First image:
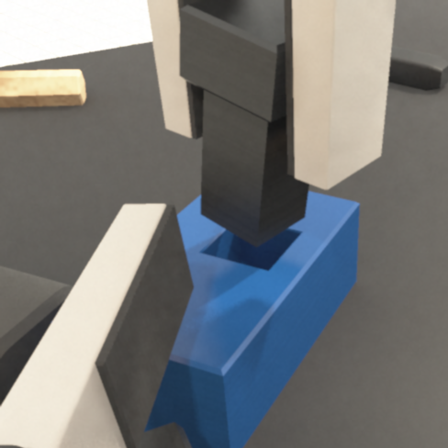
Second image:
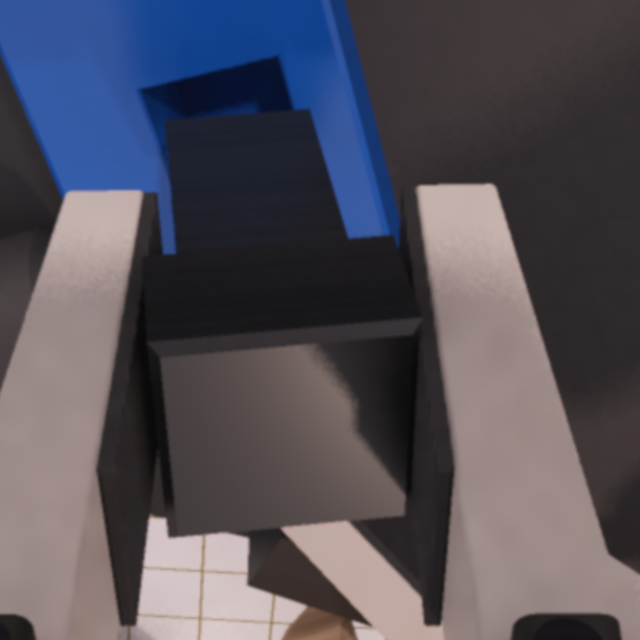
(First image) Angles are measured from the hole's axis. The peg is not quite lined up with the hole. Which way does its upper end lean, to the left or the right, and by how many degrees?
To the right, 6°
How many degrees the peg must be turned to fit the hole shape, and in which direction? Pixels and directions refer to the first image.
14° counterclockwise
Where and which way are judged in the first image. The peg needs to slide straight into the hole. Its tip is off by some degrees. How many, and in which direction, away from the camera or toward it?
4 degrees, away from the camera.
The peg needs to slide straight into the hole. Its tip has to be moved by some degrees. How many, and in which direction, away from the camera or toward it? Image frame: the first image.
4 degrees, toward the camera.
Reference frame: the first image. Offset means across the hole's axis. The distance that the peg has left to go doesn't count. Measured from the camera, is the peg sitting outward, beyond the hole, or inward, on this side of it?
Inward
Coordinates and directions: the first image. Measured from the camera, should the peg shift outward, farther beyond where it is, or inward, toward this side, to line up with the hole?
Outward
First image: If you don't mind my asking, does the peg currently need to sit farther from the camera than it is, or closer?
farther
